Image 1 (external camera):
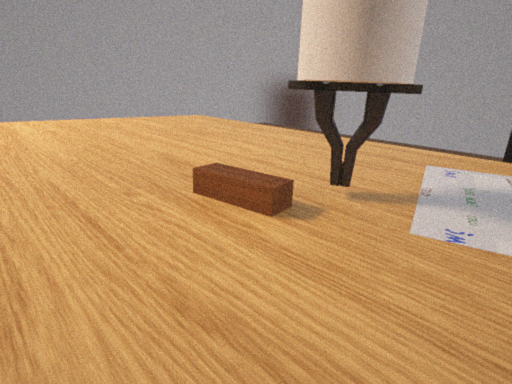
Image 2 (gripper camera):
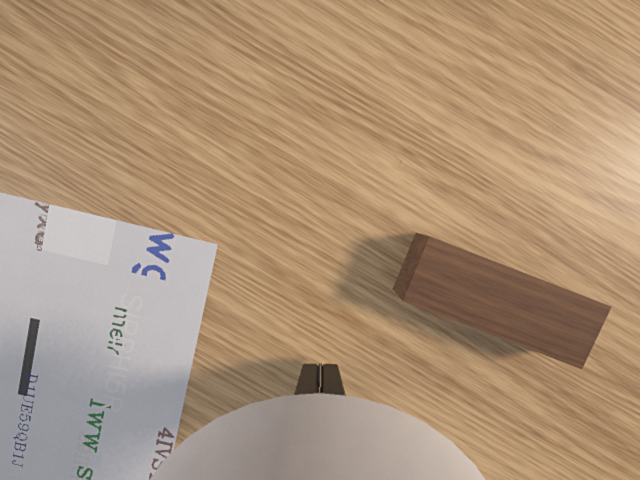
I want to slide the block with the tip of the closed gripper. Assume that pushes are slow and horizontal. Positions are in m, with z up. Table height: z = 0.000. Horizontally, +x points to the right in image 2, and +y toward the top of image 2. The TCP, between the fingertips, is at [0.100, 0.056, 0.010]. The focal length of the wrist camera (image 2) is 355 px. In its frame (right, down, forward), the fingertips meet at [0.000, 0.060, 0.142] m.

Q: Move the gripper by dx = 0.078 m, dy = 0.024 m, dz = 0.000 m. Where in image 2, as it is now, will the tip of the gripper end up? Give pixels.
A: [519, 330]

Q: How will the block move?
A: It slides, and turns counterclockwise by about 20° (seen from above).

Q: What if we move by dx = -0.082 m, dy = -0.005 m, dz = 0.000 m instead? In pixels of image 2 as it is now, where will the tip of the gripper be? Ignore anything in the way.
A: [114, 401]
